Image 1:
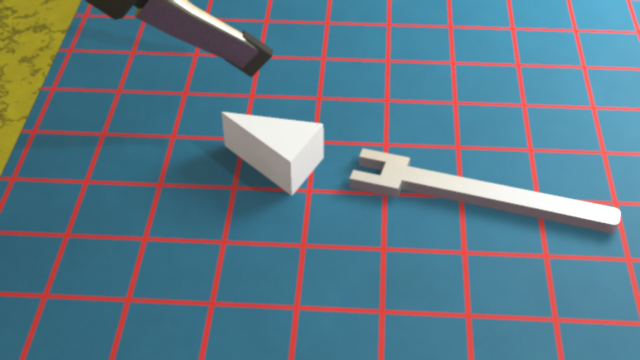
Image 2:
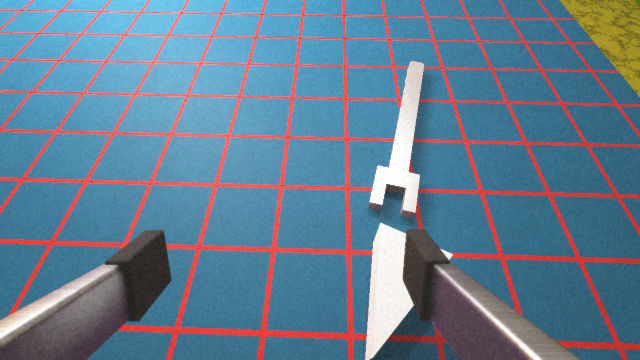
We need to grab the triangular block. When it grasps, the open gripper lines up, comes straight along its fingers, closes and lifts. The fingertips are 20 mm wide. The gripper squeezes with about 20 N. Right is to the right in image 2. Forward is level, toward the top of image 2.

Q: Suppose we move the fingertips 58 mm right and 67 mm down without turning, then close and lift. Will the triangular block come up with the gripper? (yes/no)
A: yes

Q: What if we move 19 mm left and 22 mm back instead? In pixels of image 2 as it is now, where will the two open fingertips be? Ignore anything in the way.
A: (98, 316) and (360, 315)

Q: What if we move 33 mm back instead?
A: (141, 350) and (418, 349)
